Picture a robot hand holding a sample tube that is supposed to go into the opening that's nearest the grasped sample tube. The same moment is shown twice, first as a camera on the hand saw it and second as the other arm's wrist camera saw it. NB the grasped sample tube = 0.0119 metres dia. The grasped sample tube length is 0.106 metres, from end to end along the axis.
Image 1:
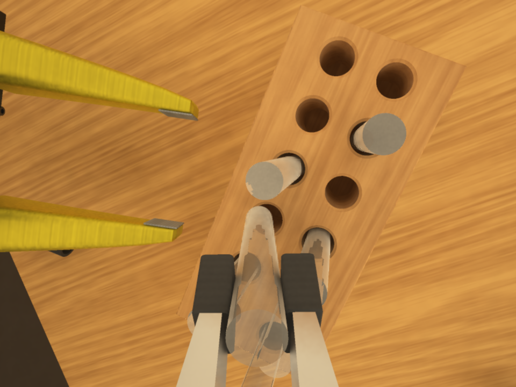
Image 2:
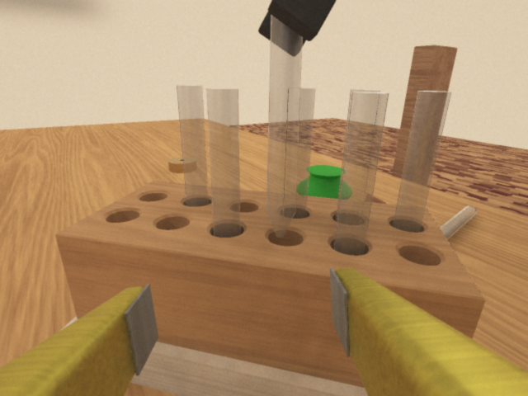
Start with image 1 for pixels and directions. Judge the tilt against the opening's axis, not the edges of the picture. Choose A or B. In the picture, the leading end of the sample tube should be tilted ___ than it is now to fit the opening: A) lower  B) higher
A

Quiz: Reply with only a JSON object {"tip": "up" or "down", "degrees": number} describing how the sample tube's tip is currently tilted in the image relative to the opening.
{"tip": "up", "degrees": 2}

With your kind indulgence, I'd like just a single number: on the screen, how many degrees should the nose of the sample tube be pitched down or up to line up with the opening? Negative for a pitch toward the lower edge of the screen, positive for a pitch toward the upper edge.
-2°

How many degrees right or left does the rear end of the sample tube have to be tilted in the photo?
12° left.

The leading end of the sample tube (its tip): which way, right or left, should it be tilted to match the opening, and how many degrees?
Right, 12°

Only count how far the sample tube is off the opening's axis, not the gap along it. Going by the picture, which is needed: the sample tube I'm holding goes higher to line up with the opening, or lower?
lower

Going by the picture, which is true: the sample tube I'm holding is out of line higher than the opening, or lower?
higher

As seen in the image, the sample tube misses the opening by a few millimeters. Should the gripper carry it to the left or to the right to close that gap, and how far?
To the right, 3.3 mm

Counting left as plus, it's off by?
3.3 mm
